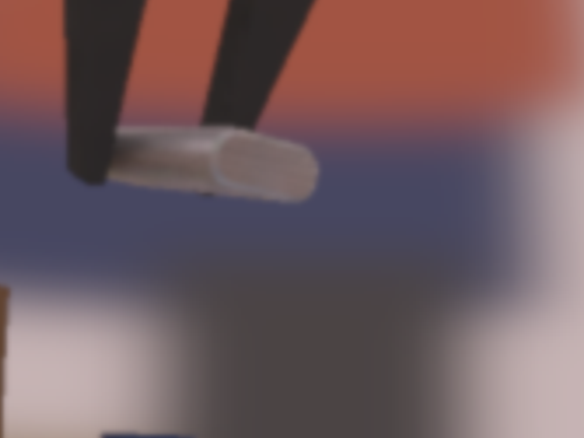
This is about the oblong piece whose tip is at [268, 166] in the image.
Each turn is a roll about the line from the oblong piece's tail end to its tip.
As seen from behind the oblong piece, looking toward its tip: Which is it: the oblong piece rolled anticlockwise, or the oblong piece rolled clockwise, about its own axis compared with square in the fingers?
anticlockwise

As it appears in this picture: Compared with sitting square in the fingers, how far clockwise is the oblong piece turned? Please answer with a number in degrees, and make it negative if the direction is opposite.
6
